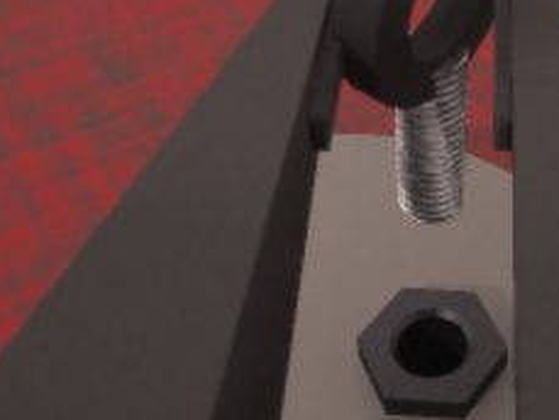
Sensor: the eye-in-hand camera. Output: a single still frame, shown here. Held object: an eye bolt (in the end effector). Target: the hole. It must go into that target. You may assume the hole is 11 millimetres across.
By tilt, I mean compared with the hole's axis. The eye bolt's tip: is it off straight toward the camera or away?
Away, by 3°.

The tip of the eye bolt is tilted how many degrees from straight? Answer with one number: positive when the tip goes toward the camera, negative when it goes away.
-3°

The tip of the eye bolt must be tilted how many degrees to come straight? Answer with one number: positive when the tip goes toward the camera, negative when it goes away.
+3°

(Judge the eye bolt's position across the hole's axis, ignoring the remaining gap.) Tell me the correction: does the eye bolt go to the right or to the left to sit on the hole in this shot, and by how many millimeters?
To the left, 0.7 millimeters

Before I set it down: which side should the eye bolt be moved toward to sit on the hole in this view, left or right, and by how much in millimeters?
Left, 0.7 millimeters

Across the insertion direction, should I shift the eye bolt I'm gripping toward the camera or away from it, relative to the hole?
I should shift it toward the camera.

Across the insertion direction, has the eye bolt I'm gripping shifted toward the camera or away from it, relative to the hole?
It has shifted away from the camera.
